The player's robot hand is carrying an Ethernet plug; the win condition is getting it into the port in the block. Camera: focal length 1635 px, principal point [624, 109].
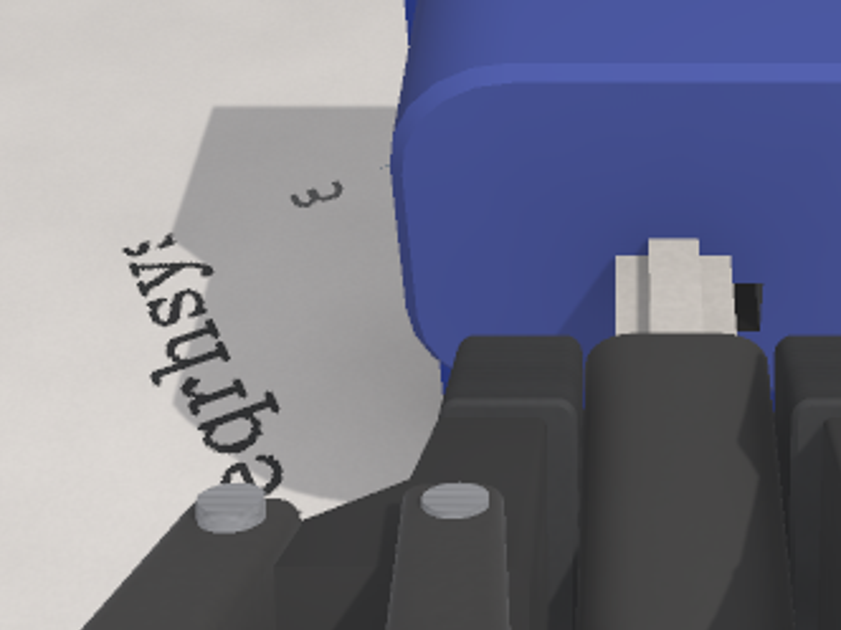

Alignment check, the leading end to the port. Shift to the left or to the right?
Right
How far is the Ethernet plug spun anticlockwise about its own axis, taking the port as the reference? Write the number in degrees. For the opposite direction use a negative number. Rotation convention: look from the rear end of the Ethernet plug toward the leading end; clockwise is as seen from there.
0
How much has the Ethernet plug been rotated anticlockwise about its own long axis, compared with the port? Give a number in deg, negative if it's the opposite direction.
0
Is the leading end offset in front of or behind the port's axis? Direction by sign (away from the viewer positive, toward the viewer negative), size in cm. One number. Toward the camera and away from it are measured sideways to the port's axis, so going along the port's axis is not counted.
-0.5
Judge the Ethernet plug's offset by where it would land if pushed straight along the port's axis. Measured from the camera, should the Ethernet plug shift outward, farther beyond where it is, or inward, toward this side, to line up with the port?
Outward
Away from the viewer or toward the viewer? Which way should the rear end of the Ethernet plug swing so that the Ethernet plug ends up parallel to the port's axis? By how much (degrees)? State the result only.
Away, 3 deg
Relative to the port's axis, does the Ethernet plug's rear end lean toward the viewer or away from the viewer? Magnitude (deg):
Toward, 3 deg
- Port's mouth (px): [704, 307]
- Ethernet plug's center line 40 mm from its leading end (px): [683, 595]
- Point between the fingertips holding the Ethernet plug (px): [677, 458]
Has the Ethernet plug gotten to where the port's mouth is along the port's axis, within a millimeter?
Yes
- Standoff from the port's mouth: 0.0 cm
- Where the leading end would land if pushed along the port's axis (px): [672, 276]
